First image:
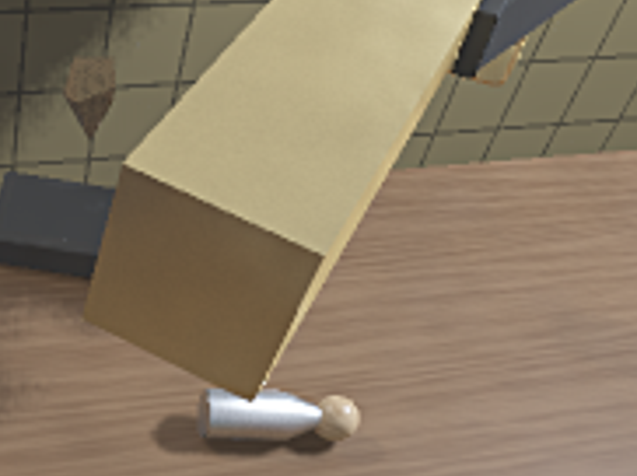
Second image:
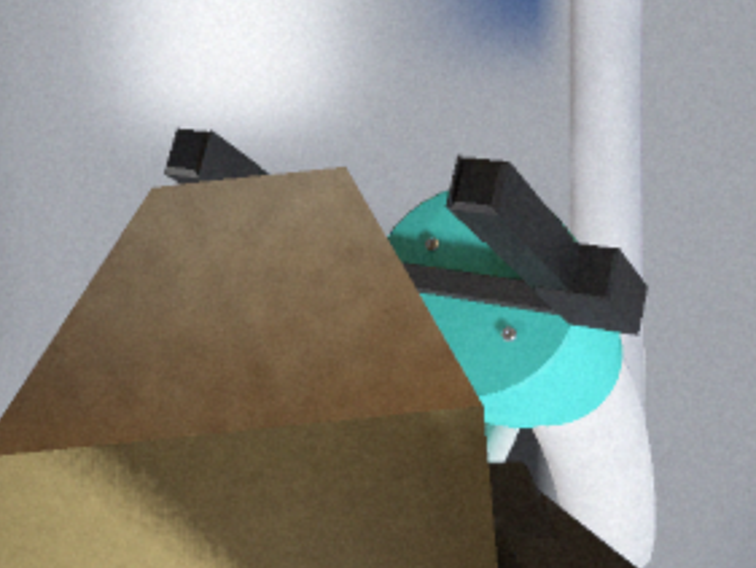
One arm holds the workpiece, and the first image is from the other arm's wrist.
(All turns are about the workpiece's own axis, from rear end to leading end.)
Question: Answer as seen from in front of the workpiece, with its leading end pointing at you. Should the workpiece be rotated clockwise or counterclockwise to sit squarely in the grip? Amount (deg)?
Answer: 6 deg counterclockwise

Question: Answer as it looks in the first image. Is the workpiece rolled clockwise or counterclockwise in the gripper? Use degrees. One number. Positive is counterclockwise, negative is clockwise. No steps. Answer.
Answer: -6

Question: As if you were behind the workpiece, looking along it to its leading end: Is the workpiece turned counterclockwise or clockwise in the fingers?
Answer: counterclockwise
